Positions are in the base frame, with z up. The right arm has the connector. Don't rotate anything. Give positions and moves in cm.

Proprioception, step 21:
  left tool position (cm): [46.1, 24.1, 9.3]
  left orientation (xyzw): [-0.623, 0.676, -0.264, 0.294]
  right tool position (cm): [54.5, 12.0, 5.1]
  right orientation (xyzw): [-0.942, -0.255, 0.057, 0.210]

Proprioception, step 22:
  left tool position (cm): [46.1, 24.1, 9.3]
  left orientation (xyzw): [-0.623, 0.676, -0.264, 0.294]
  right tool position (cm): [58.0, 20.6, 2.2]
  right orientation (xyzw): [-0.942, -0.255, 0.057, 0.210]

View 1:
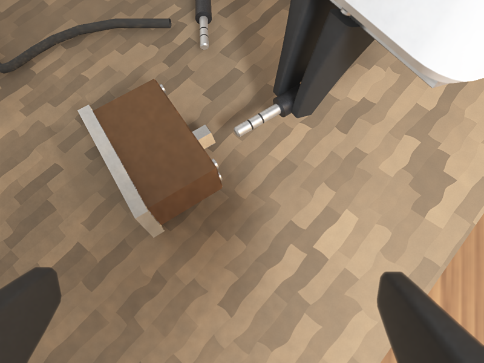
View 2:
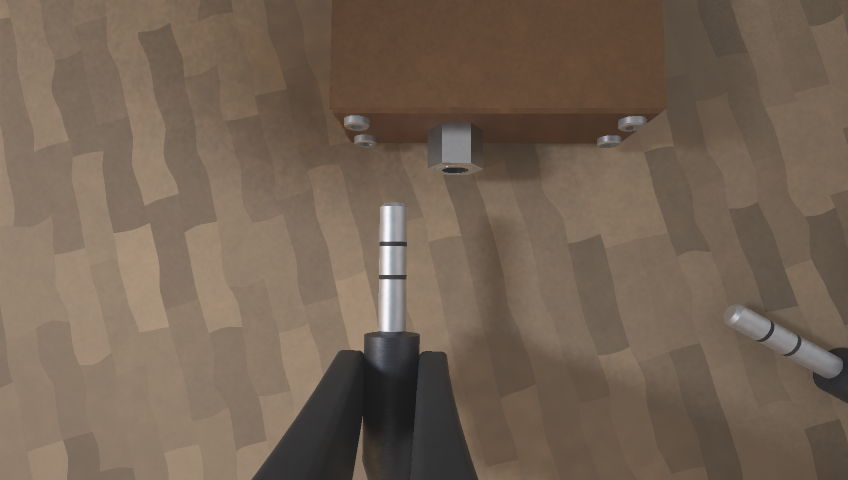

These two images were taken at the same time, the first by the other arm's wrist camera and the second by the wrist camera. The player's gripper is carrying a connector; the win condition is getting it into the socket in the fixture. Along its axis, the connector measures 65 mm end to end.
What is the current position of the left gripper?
[46.1, 24.1, 9.3]
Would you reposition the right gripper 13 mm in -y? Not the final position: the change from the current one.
[0.0, -1.3, 0.0]
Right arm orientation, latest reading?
[-0.942, -0.255, 0.057, 0.210]
